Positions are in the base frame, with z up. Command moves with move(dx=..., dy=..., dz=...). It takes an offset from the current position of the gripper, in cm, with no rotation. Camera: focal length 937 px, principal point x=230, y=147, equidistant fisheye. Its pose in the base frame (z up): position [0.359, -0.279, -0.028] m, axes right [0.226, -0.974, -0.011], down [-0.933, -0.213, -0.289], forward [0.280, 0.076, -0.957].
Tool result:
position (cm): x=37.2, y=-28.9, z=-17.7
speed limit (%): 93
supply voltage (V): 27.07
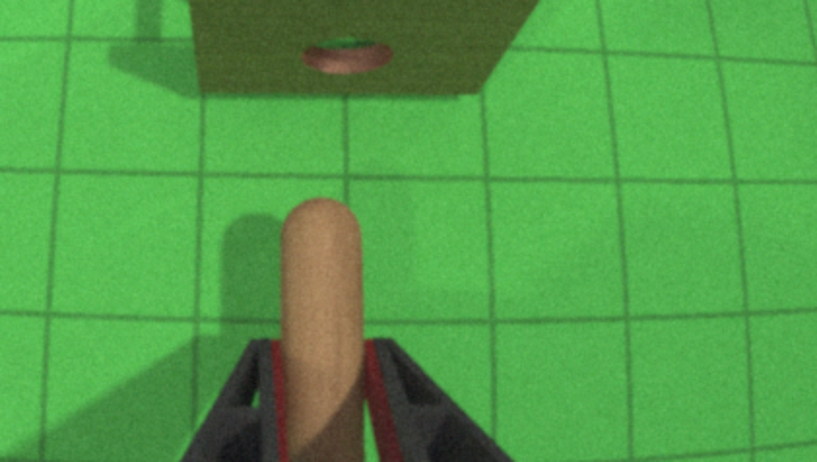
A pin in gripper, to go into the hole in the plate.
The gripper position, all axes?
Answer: x=37.2, y=-28.9, z=-17.7
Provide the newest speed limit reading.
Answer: 93%
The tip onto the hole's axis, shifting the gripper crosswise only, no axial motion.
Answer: move(dx=0.1, dy=-0.5, dz=-0.2)
